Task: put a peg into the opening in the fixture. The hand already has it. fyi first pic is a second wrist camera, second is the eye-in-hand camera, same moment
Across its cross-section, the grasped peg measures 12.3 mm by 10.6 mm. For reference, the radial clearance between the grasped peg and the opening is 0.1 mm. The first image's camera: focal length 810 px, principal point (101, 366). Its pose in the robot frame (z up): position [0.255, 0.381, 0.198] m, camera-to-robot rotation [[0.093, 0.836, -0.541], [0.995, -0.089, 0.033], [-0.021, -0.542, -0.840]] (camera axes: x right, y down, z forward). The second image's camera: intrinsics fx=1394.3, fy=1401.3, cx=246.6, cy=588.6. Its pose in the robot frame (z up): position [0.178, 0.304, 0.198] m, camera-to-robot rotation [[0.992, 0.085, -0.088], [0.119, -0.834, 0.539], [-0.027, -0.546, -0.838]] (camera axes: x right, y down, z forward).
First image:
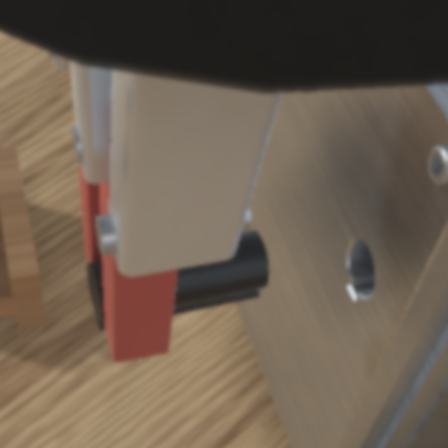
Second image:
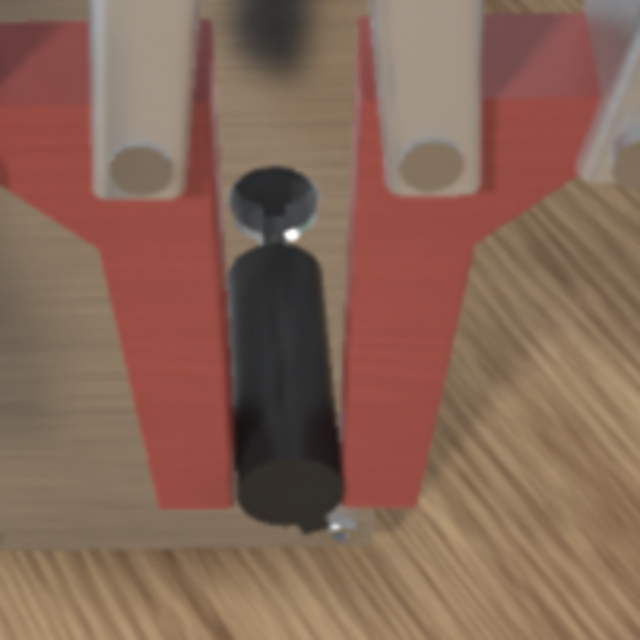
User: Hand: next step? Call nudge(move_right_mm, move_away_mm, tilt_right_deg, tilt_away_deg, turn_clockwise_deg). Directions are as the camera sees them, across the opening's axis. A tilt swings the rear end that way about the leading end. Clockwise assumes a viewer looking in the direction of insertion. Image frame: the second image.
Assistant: nudge(0.0, 8.4, -2, 1, 22)

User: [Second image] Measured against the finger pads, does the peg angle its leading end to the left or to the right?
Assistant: Left
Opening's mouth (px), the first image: (360, 268)
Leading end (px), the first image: (257, 259)
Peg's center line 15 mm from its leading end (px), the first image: (175, 276)
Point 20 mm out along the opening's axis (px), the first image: (257, 287)
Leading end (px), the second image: (275, 279)
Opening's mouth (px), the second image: (273, 204)
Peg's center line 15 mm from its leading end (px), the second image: (282, 381)
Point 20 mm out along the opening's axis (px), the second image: (275, 324)
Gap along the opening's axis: 21 mm
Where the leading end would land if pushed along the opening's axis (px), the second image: (272, 149)
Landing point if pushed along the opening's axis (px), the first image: (371, 238)
